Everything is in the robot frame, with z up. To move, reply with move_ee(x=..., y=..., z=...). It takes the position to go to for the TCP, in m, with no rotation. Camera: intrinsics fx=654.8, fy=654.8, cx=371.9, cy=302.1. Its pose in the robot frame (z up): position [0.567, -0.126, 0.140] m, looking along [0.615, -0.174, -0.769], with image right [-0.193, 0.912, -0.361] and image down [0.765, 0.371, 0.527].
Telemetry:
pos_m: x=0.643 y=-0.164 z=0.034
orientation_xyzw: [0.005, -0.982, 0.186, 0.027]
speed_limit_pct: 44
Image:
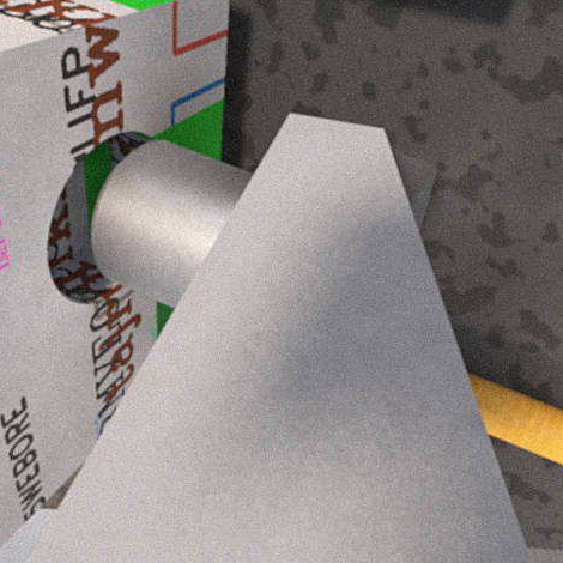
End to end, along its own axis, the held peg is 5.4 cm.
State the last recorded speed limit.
44%

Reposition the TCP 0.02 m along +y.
move_ee(x=0.643, y=-0.144, z=0.034)
